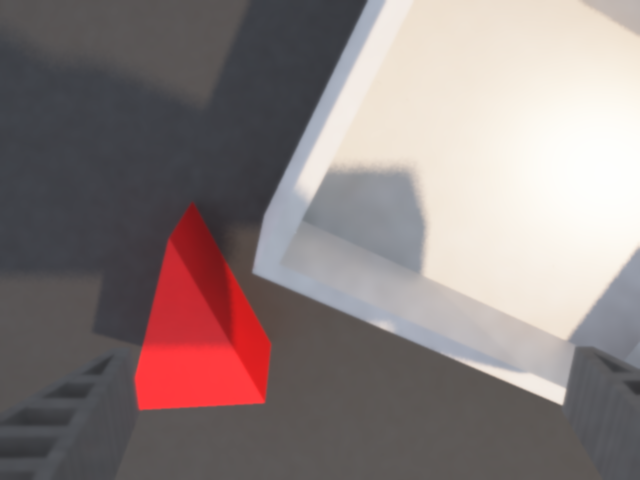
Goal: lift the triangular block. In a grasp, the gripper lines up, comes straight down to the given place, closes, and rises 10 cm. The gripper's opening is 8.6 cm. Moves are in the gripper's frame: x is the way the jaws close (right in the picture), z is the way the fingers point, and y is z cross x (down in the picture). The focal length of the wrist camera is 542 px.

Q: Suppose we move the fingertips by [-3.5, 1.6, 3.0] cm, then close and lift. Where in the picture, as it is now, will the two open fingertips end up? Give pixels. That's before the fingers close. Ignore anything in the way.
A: [38, 361] and [372, 360]

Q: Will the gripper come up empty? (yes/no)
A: no

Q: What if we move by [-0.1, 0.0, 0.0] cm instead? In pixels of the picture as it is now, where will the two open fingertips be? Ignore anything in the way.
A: [130, 380] and [563, 378]

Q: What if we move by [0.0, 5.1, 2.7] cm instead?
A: [184, 473] and [491, 470]

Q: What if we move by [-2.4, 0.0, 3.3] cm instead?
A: [77, 300] and [417, 300]

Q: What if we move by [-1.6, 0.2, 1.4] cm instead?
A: [82, 351] and [469, 350]
